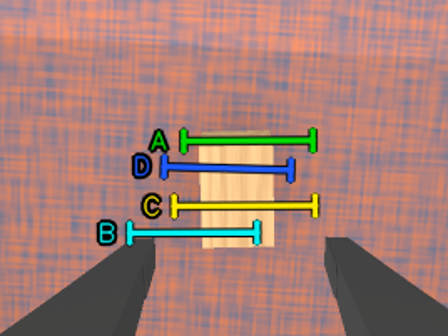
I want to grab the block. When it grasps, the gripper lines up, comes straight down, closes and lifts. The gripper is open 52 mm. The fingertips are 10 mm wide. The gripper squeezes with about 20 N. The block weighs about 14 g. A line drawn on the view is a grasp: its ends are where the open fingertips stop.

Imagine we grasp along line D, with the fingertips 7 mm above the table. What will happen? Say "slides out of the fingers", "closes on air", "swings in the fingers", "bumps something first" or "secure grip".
secure grip
